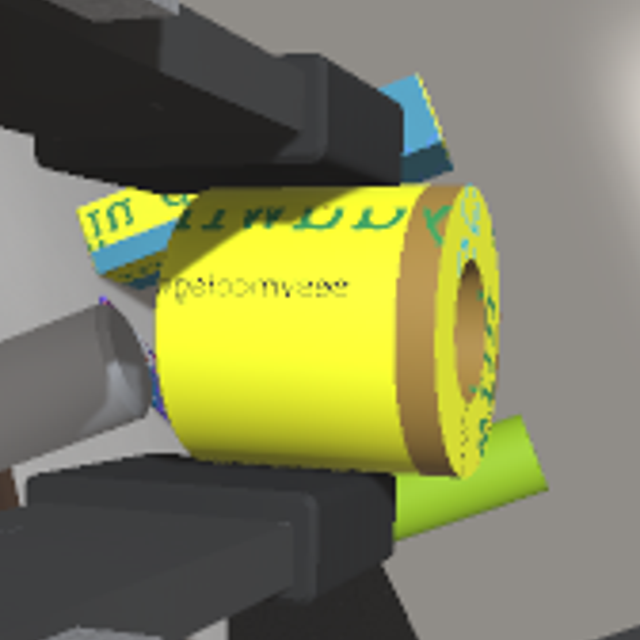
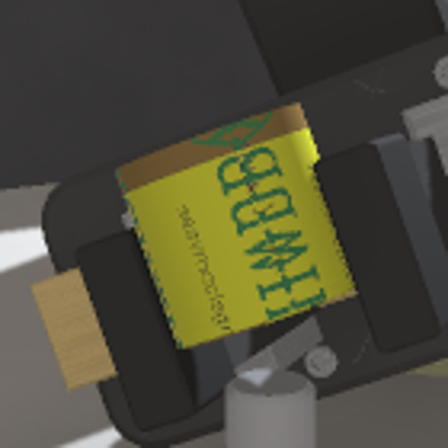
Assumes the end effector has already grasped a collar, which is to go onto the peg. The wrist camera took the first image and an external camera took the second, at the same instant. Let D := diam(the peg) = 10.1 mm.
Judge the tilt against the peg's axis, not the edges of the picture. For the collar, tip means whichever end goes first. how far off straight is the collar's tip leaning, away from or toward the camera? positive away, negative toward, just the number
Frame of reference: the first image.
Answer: +14°

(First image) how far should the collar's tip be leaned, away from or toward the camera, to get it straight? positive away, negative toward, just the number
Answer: -14°

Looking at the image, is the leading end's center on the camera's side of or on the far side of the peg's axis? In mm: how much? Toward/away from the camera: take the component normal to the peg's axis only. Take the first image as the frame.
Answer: Camera's side, 1 mm

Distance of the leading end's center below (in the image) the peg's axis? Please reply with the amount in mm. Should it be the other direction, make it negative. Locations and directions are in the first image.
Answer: 0

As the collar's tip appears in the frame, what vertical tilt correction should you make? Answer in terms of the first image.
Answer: Tip tilted down
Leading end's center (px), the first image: (212, 324)
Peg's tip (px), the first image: (131, 357)
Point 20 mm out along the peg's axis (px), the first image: (359, 271)
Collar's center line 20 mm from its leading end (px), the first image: (457, 330)
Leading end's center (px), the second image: (271, 316)
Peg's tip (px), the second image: (270, 382)
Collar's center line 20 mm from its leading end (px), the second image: (210, 146)
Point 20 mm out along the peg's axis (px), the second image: (267, 210)
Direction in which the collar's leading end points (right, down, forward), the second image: [0.34, 0.94, 0.05]
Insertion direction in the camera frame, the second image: [0.03, 0.95, 0.33]
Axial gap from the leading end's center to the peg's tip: 8 mm
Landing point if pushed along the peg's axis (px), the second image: (271, 379)
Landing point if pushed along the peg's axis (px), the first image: (127, 356)

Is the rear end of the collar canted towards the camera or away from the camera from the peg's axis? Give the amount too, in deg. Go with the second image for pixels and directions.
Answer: Away, 15°
